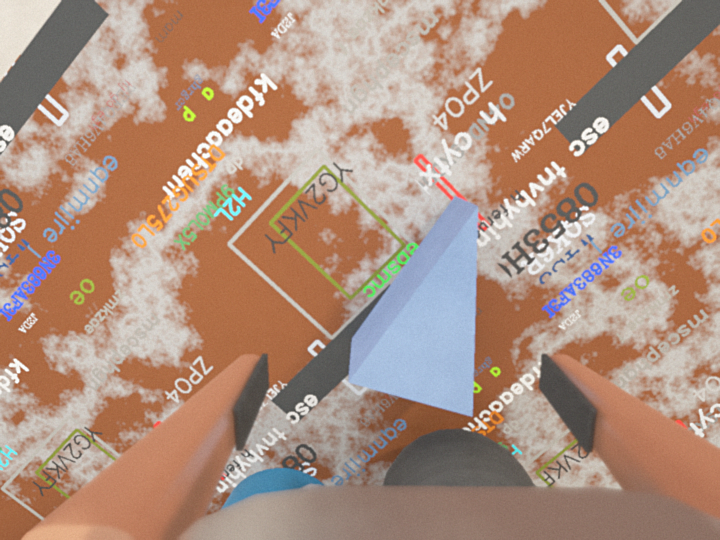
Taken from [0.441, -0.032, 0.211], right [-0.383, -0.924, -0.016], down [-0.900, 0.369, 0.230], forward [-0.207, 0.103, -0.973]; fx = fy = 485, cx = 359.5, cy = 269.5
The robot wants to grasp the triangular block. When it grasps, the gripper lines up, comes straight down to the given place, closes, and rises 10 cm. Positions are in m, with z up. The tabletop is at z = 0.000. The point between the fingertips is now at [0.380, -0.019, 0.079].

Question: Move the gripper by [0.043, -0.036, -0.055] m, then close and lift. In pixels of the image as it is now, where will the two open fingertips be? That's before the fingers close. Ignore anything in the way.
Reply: [337, 177] and [547, 176]

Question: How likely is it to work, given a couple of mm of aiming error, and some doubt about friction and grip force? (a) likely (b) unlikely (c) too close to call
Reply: b
